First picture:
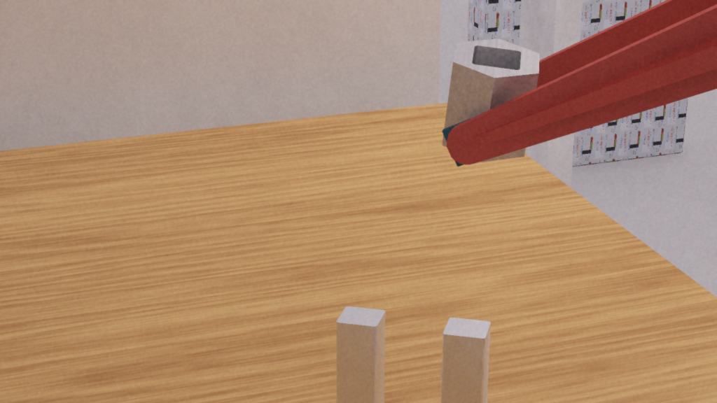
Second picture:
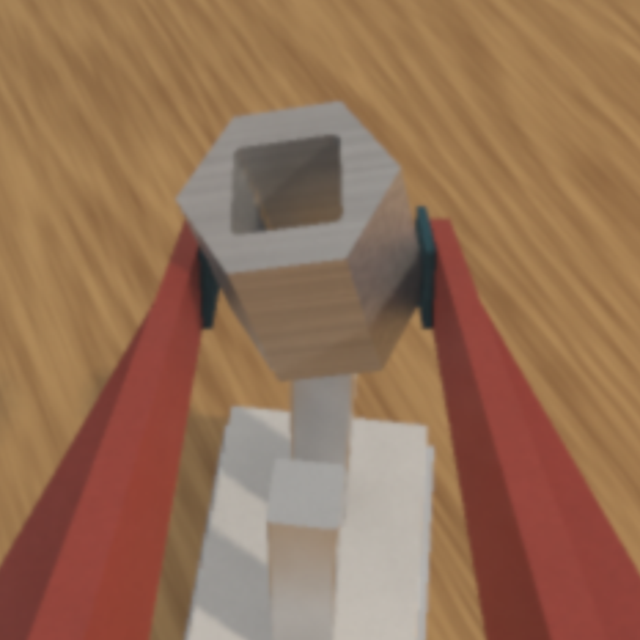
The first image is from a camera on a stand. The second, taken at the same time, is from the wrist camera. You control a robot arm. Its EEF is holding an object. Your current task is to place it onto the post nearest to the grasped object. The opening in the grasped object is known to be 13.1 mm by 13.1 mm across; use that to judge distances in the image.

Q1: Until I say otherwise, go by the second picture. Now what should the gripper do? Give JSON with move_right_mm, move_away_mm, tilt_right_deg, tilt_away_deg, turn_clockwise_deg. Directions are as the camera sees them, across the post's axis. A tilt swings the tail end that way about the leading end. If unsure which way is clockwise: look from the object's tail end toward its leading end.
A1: {"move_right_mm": -2.9, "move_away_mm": 2.6, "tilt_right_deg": 12, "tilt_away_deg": 6, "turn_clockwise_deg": 6}
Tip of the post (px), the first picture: (467, 327)
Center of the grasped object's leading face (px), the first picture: (484, 140)
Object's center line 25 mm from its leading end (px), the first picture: (496, 60)
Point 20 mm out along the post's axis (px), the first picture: (469, 265)
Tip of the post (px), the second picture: (305, 493)
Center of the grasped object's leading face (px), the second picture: (329, 301)
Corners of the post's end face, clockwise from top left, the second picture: (275, 457), (345, 465), (338, 530), (265, 522)
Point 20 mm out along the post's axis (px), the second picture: (306, 432)
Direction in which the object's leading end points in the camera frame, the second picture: [0.20, 0.57, 0.80]
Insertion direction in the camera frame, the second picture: [-0.01, 0.66, 0.75]
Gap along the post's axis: 58 mm
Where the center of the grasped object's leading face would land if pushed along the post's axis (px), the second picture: (322, 506)
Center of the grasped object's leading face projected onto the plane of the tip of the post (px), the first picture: (476, 324)
